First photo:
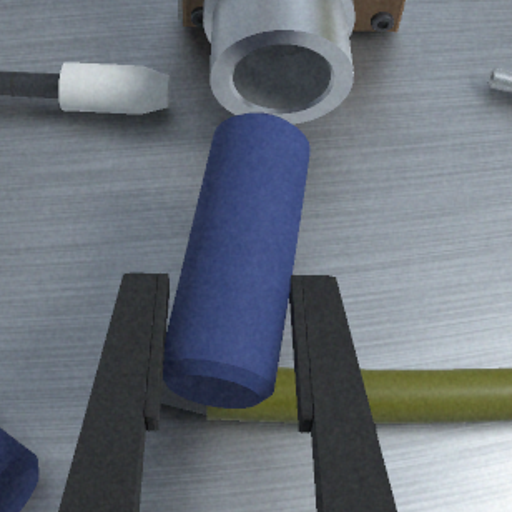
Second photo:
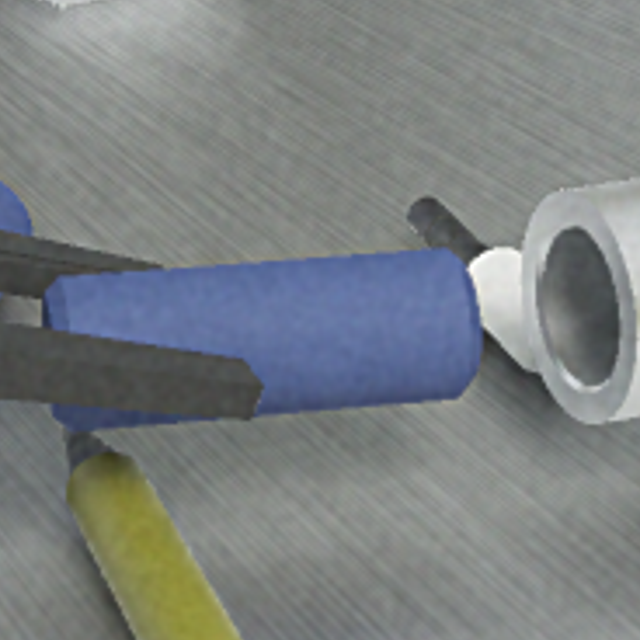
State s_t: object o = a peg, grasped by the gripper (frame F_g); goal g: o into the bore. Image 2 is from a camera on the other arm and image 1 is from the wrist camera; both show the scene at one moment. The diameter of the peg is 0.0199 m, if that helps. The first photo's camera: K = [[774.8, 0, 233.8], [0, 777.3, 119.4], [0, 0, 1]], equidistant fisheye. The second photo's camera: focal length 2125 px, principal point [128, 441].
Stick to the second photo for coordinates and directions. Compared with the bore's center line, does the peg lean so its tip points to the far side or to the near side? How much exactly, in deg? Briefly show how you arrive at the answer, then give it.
If it were straight, the peg would be seen about 65° from end-on
It's seen about 74° from end-on
Its tail end leans 74 - 65 = 9° to the far side, so its tip points to the near side
Answer: near side, 9°
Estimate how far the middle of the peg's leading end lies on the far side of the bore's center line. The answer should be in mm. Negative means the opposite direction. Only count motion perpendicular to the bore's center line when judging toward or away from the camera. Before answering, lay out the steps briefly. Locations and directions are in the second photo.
The second photo: tip at [463, 322], bore at [576, 308]
The first photo: tip at [263, 137], bore at [282, 80]
Let g be the gap along the axis, d the offset away from the second photo's camera, and s the offset downward in the second photo
s ≈ -0.6 mm
In the second photo it looks 14.5 mm out along the axis: 0.89 g + 0.46 d = 14.5
In the first photo it looks -4.4 mm across the axis (right is positive): -0.92 d + 0.39 s = -4.4
Solving: g = 14.0 mm, d = 4.5 mm
Answer: 4.5
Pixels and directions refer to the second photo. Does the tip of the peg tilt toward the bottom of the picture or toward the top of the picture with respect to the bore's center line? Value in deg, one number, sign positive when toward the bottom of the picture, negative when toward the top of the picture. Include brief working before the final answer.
Tip at [463, 322]
30 mm back along its center line: [237, 340]
If it were straight, that would be at [248, 359]
The difference has a component of 20.1 px toward the top of the picture
At about 7.83 px/mm, that's 20.1 / 7.83 = 2.6 mm
Its tail end leans asin(2.6 / 30) = 5° that way, so its tip points toward the bottom of the picture
Answer: 5
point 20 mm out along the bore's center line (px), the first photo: [285, 157]
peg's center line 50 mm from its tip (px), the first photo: [218, 368]
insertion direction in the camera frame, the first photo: [0.01, -0.79, 0.62]
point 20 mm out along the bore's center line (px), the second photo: [435, 331]
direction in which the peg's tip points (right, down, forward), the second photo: [0.99, -0.09, 0.12]
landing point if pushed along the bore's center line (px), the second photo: [559, 306]
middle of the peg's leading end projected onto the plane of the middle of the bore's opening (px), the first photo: [261, 85]
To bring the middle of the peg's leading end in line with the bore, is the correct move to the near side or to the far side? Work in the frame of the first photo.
near side
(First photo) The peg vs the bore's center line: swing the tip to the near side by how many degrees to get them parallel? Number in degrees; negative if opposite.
1
